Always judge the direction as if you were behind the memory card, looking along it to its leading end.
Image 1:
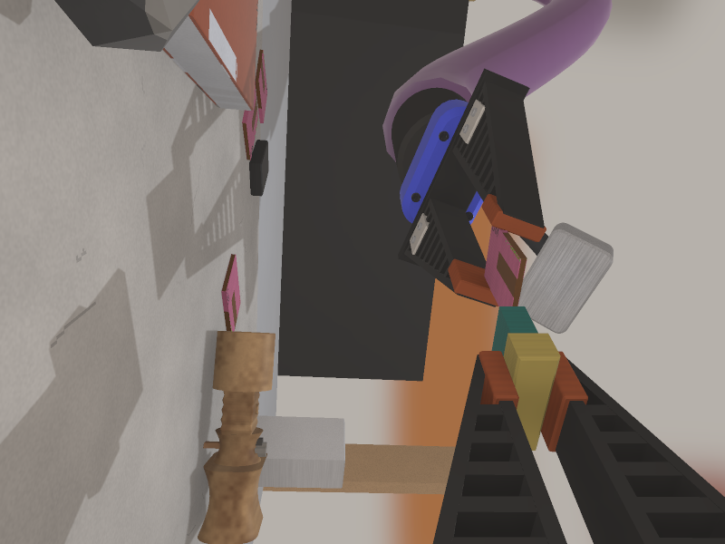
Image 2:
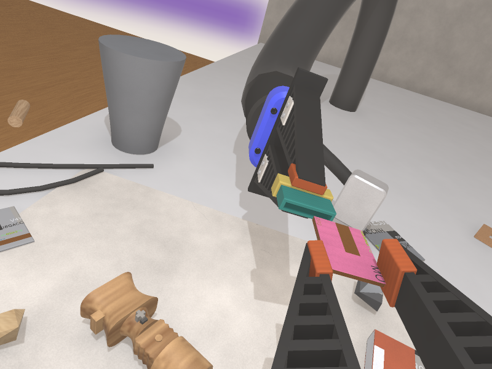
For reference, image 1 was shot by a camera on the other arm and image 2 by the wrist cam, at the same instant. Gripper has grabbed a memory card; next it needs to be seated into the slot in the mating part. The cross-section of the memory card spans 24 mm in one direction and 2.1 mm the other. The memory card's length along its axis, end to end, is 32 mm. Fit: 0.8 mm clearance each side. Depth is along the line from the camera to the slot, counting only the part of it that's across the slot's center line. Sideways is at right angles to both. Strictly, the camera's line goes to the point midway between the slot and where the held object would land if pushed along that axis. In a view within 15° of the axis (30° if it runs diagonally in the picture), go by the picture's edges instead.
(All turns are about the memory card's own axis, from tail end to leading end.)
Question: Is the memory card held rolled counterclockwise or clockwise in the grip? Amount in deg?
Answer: 19.8 degrees clockwise
